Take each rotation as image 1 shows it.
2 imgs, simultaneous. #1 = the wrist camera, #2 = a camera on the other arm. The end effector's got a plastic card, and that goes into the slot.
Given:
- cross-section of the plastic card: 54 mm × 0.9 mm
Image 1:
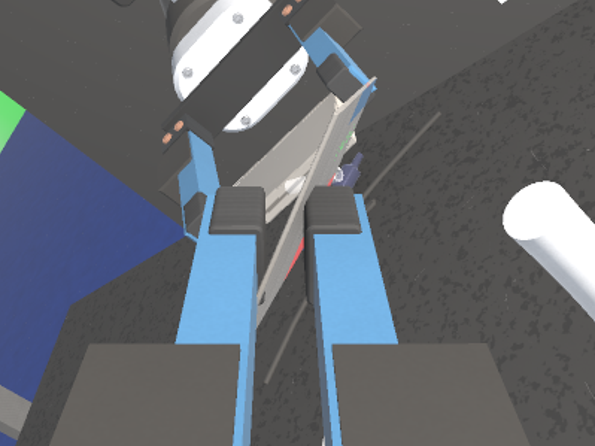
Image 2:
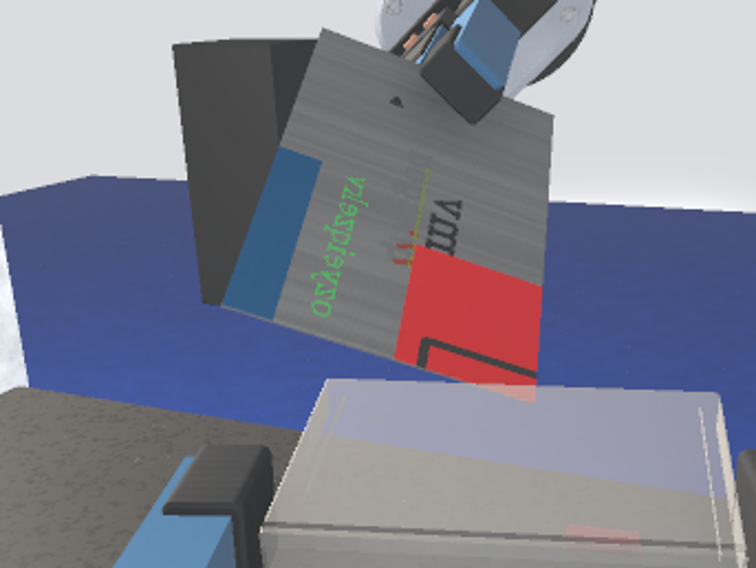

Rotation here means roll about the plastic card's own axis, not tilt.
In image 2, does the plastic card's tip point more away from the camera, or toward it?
Toward
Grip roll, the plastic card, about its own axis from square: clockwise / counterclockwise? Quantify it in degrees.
23° clockwise
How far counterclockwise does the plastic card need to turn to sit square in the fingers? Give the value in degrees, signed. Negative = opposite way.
23
